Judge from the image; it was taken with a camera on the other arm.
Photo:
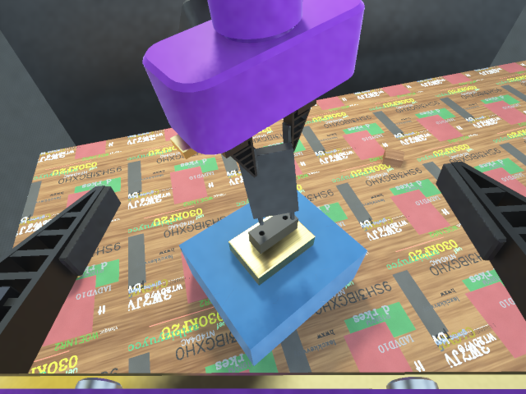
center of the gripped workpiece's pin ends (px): (277, 221)
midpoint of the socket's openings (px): (273, 225)
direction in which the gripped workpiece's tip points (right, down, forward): [0.15, 0.68, 0.72]
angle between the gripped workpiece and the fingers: 7°
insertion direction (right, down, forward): [0.02, 0.65, 0.76]
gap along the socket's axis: 11.7 mm
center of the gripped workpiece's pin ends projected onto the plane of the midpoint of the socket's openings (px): (277, 228)

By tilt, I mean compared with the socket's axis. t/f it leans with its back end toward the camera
false

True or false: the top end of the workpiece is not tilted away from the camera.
False

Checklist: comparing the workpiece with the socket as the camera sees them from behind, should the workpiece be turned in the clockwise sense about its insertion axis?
No

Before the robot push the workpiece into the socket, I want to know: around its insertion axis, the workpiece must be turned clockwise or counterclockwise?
Counterclockwise

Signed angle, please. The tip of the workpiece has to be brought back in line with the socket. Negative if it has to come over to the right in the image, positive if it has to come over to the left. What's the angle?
7°

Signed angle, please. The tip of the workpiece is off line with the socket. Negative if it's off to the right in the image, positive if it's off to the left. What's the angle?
-7°

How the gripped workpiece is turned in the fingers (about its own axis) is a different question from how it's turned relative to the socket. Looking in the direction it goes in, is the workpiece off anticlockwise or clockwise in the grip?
clockwise

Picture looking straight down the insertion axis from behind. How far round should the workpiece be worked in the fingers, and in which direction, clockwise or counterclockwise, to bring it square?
31° counterclockwise
